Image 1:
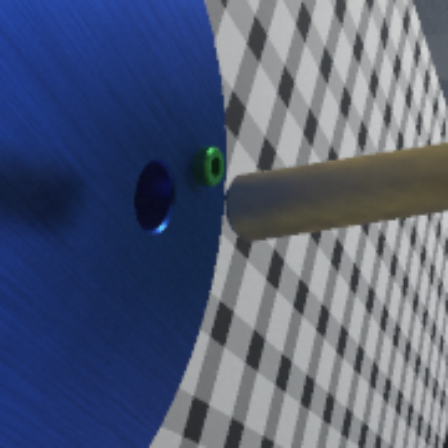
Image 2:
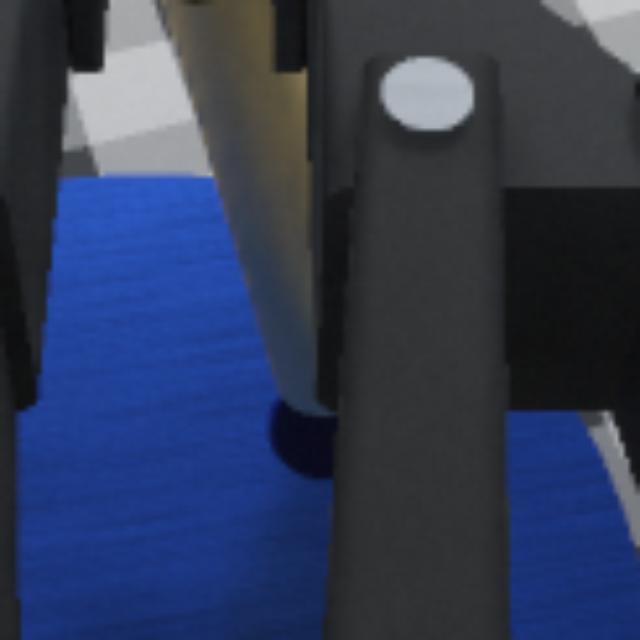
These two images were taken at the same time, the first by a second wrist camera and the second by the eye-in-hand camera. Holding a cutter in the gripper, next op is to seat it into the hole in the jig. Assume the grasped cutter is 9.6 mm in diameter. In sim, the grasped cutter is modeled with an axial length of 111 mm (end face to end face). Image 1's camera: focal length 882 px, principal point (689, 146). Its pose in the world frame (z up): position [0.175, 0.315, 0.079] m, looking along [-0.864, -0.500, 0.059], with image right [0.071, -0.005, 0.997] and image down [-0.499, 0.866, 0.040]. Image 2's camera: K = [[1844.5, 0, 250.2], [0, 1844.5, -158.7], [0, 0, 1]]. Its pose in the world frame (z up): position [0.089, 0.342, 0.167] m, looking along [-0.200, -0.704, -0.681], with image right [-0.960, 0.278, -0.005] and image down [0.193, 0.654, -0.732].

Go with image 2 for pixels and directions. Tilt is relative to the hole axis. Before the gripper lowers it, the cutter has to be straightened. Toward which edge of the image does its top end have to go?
Right
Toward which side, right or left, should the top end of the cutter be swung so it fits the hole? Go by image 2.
right
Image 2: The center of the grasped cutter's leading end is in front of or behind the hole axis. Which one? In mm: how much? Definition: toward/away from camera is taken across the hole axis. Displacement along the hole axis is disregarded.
1.7 mm in front
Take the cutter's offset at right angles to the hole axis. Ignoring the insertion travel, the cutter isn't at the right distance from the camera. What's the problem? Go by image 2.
It's too close to the camera.
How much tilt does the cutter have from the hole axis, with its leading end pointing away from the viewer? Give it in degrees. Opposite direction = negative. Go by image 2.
-5
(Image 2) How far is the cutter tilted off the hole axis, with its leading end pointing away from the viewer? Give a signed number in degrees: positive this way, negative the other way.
-5
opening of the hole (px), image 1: (156, 196)
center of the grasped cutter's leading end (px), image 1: (239, 209)
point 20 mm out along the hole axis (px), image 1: (301, 201)
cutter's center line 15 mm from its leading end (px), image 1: (344, 192)
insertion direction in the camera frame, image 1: [-1.00, -0.04, -0.06]
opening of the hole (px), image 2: (324, 427)
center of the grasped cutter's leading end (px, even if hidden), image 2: (329, 374)
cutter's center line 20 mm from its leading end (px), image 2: (289, 223)
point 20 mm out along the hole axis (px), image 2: (329, 305)
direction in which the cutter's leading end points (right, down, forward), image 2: [0.19, 0.78, 0.60]
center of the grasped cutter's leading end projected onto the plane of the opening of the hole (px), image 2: (326, 444)
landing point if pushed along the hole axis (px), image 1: (151, 206)
